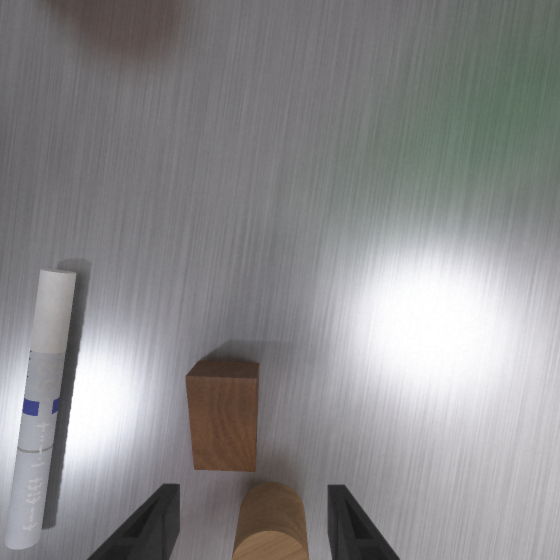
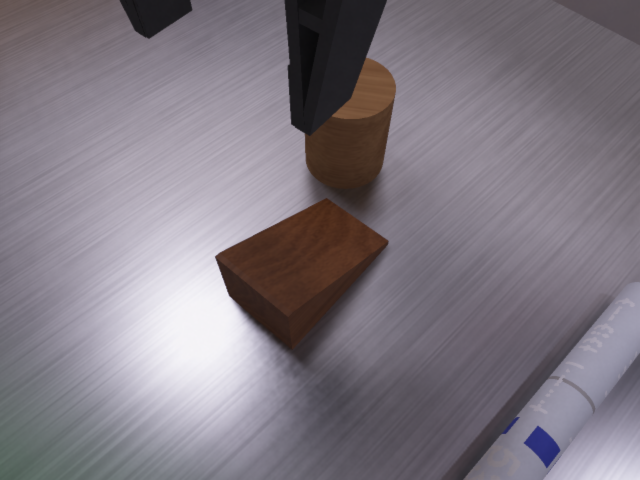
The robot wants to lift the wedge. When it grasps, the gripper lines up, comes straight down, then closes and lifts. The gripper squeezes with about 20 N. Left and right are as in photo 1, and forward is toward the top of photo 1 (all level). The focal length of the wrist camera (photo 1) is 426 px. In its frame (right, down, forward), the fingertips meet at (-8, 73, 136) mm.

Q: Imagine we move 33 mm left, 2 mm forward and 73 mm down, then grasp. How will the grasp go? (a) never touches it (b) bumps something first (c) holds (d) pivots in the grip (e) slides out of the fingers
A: b
